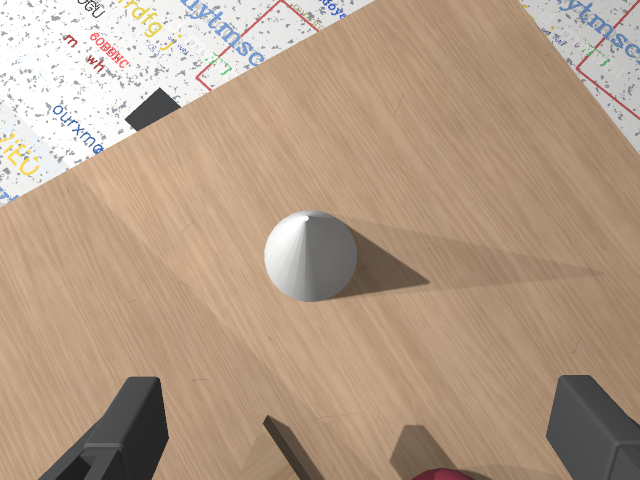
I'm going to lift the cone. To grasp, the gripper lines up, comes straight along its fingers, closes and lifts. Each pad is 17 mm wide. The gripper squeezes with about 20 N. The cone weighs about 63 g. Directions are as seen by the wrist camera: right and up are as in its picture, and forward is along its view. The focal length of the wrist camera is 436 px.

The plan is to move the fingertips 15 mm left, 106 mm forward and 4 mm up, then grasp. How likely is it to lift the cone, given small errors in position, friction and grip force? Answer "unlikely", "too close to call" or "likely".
unlikely

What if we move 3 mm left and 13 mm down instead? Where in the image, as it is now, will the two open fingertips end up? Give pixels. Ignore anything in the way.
[152, 460] and [538, 458]

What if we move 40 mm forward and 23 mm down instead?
[206, 431] and [489, 429]

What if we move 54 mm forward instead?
[216, 353] and [475, 352]

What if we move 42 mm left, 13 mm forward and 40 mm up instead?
[33, 249] and [379, 248]
